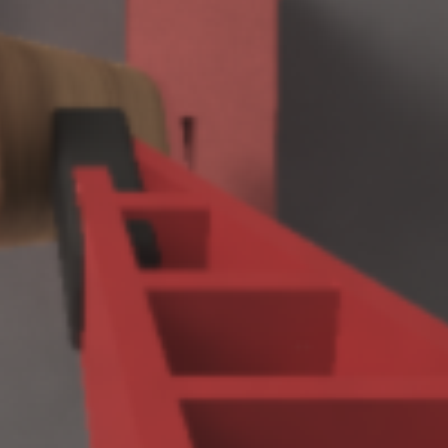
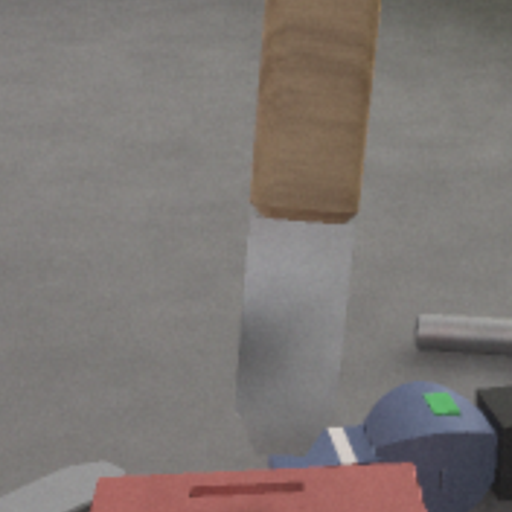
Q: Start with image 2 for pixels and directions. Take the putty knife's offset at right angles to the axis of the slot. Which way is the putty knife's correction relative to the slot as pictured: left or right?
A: Left
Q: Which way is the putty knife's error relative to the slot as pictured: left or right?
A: Right
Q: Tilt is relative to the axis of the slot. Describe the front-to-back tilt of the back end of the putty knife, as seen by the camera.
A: Leaning away from the camera
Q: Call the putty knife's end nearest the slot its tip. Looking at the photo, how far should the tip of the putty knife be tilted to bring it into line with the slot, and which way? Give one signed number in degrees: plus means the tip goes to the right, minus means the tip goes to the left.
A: 8°
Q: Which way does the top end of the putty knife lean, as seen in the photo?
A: Right
